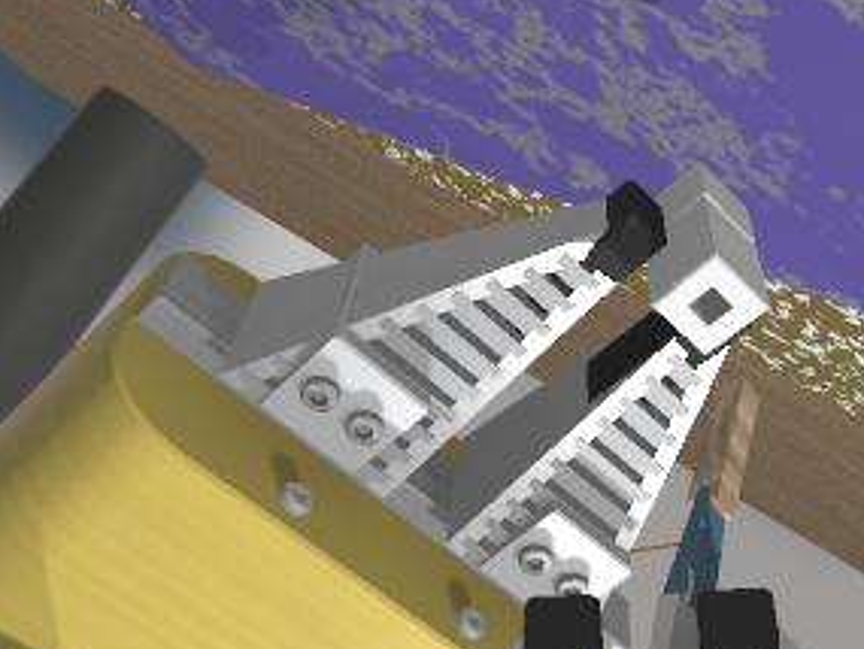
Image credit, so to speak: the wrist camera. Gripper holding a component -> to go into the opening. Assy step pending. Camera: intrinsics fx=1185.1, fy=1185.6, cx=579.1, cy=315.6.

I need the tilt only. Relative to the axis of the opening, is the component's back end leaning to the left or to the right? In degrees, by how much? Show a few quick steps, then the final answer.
Tip at (738, 390)
30 mm back along its center line: (687, 608)
If it were straight, that would be at (769, 573)
The difference has a component of 87.8 px to the left
At about 10.22 px/mm, that's 87.8 / 10.22 = 8.6 mm
Its back end leans asin(8.6 / 30) = 17° that way, so its tip points to the right
So: Left, 17°

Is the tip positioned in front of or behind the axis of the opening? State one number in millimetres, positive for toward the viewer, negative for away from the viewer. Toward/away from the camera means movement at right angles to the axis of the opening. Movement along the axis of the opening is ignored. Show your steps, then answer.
Tip at (738, 390), opening at (710, 306)
Gap along the axis ≈ 16.4 mm
Pushed straight in, it lands at (725, 315)
Its miss has a component of 11.1 px away from the viewer
Scale that way ≈ 6.55 px/mm
Offset = 11.1 / 6.55 = 1.7 mm
So: -1.7

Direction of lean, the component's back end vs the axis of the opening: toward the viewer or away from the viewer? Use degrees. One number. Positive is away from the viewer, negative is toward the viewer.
10
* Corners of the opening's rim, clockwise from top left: (686, 306), (712, 286), (734, 307), (708, 326)
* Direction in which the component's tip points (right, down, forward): [0.26, -0.69, 0.68]
